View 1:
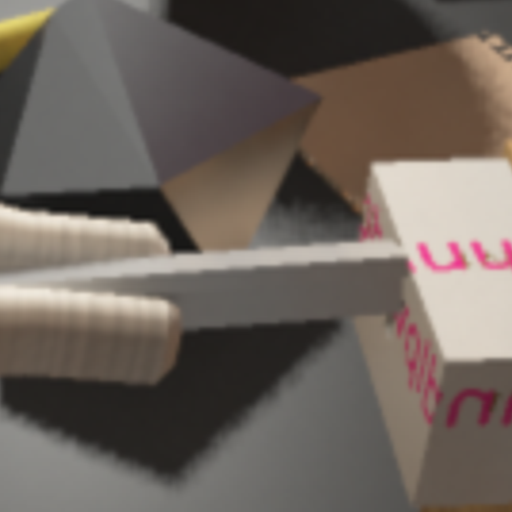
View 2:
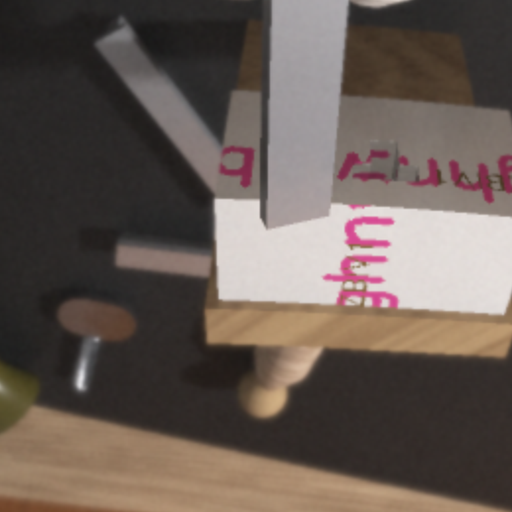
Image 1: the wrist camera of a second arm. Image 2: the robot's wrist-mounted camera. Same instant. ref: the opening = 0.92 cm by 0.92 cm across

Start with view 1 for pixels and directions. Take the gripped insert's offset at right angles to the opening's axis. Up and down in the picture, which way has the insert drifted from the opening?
Up
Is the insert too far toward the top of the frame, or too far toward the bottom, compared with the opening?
Too far toward the top
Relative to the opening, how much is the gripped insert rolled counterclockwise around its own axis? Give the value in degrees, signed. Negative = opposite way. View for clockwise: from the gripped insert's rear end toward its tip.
22.6
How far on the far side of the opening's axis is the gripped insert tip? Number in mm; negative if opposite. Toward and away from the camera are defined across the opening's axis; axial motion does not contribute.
-20
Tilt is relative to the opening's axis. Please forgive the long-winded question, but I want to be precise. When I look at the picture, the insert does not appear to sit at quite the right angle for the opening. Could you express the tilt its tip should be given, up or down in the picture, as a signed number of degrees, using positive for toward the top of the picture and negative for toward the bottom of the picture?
-1.9°
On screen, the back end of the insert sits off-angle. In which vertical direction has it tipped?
Down
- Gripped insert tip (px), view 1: (399, 279)
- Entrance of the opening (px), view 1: (392, 308)
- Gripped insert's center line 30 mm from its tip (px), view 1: (160, 296)
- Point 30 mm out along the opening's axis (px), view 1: (176, 316)
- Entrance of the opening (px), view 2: (385, 159)
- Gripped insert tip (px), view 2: (286, 203)
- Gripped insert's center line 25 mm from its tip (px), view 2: (294, 21)
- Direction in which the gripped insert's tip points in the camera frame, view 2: [-0.08, 0.56, 0.82]
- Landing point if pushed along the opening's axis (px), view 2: (285, 228)
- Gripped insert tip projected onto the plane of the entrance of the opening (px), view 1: (434, 277)
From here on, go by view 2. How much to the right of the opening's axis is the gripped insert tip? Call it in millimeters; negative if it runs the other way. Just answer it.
-12
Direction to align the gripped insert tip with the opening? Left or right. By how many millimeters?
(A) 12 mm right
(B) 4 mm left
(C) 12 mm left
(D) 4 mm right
A
